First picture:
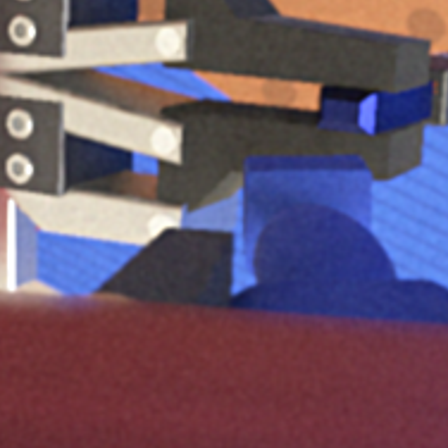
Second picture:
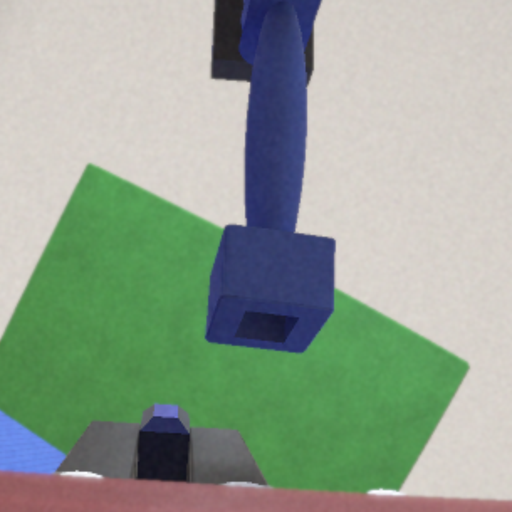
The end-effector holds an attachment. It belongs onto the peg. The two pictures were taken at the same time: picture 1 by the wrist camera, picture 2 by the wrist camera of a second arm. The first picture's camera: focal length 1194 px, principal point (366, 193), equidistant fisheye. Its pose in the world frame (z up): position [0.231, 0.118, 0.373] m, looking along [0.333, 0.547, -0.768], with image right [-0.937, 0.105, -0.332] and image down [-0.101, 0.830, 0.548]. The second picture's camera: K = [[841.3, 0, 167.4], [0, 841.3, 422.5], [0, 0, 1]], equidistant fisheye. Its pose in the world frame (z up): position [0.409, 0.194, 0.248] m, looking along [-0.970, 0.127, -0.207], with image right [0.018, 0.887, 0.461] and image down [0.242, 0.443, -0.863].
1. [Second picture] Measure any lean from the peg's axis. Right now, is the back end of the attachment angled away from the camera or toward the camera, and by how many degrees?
Away from the camera, 30.0 degrees

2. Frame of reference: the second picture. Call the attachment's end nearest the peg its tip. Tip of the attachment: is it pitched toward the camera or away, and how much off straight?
Toward, 30.0°

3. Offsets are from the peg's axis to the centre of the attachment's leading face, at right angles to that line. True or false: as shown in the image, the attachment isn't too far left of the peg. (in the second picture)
True

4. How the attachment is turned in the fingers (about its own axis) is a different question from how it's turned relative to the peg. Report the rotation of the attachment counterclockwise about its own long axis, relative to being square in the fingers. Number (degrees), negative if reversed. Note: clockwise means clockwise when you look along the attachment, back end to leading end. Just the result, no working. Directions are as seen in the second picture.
+2.8

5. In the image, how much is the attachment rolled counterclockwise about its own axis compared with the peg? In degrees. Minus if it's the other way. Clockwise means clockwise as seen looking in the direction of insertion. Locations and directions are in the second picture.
+2.6

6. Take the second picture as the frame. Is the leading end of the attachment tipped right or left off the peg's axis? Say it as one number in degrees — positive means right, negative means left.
-0.2

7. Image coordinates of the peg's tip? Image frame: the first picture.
(341, 111)

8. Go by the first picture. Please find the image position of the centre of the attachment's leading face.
(303, 203)

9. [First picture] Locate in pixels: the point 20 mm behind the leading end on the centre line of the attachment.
(314, 241)

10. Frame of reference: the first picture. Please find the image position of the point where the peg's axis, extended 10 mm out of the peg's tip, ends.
(314, 118)

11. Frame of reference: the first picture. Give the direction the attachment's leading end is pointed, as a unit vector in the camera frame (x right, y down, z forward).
[-0.13, -0.24, 0.96]

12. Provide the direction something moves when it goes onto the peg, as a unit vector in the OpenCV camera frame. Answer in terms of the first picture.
[0.38, -0.16, 0.91]

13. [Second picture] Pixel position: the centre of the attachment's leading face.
(265, 327)

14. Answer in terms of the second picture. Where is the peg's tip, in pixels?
(166, 410)

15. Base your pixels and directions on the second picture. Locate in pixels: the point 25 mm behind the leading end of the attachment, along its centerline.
(274, 167)

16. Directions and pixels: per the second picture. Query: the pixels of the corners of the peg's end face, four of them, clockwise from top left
(154, 403), (178, 405), (178, 417), (153, 416)

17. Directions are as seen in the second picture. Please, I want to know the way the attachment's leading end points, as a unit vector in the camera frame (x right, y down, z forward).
[-0.09, 0.97, -0.24]

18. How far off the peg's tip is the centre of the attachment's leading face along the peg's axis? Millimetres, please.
12.3 mm

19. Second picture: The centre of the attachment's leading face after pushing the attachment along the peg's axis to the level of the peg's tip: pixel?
(257, 416)

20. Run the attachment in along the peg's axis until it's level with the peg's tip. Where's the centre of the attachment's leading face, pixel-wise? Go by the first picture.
(336, 190)

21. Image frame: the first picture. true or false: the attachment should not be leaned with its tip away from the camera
true

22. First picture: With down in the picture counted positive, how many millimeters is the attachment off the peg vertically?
11.5 mm

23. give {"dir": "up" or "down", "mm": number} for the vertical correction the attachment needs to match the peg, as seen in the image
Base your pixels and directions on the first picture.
{"dir": "up", "mm": 11.5}
